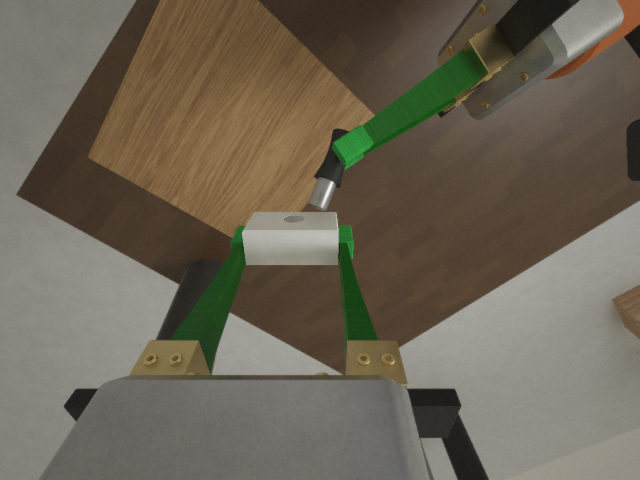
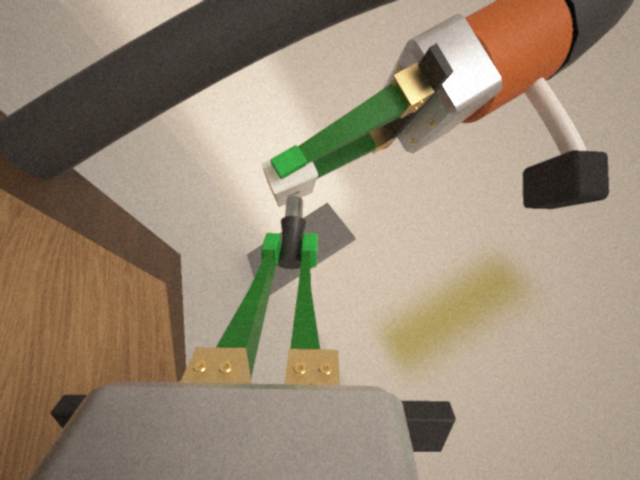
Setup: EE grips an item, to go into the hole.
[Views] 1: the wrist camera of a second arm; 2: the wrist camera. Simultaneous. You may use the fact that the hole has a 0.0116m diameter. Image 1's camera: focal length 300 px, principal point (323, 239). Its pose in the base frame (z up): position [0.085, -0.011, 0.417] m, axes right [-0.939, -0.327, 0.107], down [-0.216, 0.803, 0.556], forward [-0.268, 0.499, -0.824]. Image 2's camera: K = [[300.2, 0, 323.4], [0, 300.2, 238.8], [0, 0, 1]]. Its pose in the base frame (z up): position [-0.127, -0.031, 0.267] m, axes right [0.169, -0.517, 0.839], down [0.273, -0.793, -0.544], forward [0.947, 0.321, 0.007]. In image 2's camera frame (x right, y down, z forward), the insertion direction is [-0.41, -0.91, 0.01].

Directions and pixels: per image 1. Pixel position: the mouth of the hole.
(293, 218)
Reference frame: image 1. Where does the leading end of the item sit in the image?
(316, 207)
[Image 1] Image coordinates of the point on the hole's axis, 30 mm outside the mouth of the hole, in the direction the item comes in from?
(291, 165)
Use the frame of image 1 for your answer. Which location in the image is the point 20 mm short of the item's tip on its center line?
(329, 175)
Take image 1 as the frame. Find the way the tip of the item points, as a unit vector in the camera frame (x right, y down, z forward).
[-0.38, 0.93, -0.04]
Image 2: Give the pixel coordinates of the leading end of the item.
(294, 200)
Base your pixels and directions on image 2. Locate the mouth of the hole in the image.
(292, 194)
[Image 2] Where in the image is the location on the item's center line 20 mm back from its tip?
(293, 227)
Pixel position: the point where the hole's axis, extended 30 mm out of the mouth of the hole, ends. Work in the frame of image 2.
(310, 234)
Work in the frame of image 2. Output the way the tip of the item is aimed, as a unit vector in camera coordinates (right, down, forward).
[0.02, -0.90, 0.43]
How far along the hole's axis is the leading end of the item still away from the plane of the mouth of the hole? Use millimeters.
6.3 mm
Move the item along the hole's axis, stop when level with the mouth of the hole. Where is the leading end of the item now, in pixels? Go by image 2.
(290, 191)
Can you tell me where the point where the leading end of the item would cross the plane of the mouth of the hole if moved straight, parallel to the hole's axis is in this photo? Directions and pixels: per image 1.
(316, 217)
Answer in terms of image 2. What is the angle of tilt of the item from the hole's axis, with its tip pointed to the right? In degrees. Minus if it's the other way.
+24
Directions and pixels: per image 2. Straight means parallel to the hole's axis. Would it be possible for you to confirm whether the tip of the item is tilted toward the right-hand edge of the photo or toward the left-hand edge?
It is tilted toward the right-hand edge.
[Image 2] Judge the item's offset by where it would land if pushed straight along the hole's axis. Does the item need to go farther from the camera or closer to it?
Farther from the camera, by 13.1 mm.
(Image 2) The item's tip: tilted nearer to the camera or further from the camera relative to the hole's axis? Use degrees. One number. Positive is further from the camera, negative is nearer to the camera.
+27
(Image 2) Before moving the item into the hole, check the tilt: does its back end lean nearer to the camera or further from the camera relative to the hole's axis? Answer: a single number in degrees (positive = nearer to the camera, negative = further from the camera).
+27
